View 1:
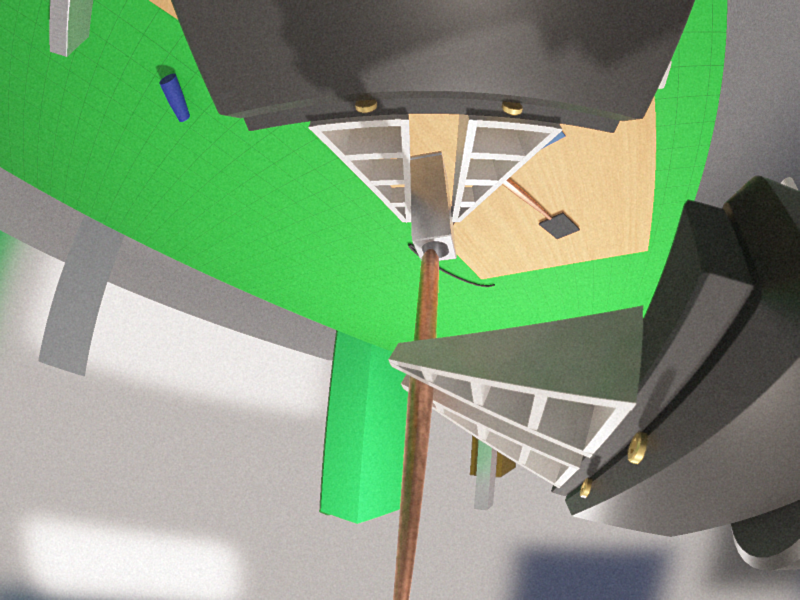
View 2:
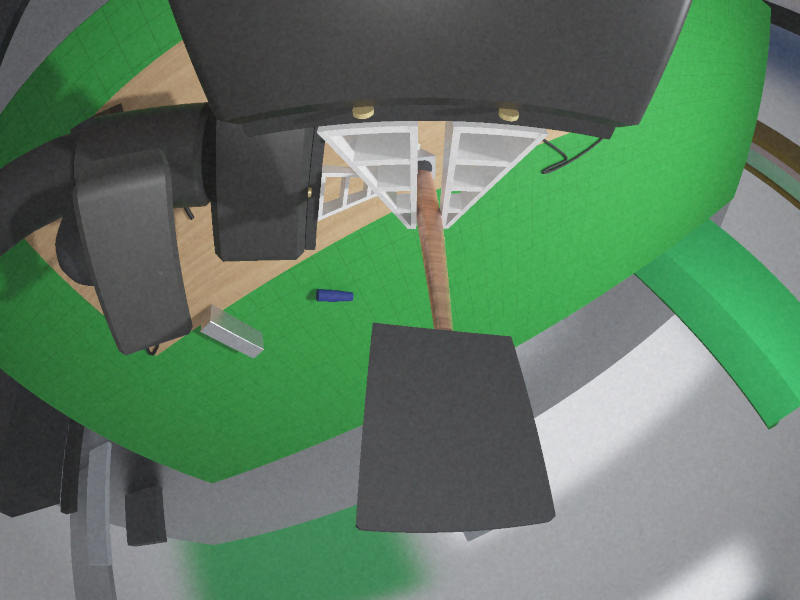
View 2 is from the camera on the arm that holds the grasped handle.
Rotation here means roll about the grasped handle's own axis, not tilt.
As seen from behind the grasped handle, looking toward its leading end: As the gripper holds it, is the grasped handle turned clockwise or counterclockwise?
Clockwise
